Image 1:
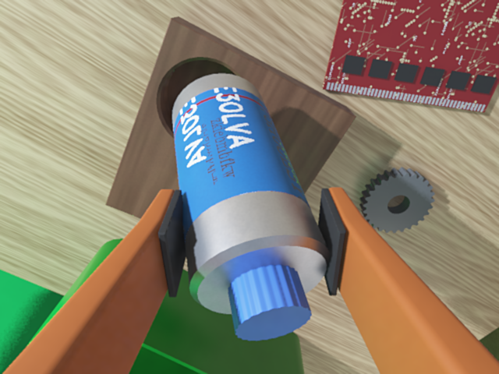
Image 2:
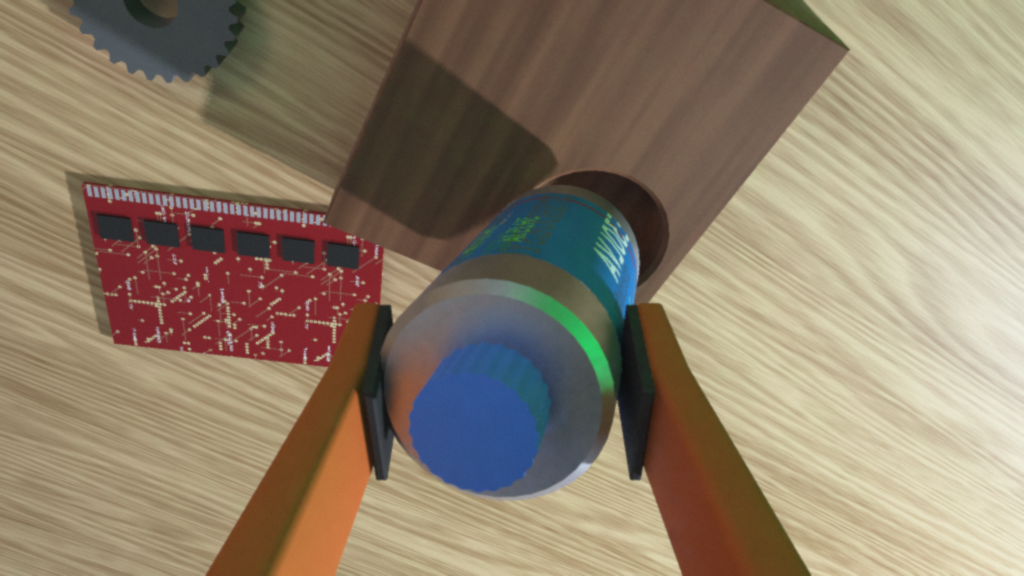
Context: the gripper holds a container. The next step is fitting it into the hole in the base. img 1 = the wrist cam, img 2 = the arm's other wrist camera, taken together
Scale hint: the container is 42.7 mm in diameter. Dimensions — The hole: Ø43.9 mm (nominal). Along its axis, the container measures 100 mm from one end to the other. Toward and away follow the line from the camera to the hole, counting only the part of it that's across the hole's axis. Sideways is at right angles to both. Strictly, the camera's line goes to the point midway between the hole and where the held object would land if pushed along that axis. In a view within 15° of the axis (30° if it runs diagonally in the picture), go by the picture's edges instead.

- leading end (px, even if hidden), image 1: (218, 114)

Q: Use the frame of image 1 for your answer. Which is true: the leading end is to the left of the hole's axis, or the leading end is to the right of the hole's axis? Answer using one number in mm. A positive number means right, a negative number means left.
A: 8
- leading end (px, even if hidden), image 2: (562, 259)
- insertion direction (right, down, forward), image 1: [0.00, -0.48, 0.88]
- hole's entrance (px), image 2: (587, 240)
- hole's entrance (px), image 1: (204, 107)
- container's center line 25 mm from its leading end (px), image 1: (227, 148)
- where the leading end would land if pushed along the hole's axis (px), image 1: (220, 108)
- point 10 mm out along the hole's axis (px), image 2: (590, 260)
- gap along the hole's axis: 10 mm

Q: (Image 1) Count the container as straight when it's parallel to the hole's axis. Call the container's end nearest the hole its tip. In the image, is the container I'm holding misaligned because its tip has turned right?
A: No

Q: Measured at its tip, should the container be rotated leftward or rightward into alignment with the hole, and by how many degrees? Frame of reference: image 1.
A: Rightward, 18°

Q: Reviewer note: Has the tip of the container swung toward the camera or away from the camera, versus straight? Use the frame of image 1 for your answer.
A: The tip has swung 13° toward the camera.
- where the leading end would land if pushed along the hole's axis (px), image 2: (560, 239)
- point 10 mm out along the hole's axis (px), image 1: (201, 113)
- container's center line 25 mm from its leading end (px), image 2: (547, 287)

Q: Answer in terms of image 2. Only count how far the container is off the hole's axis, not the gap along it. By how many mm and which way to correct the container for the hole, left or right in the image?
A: 8 mm right
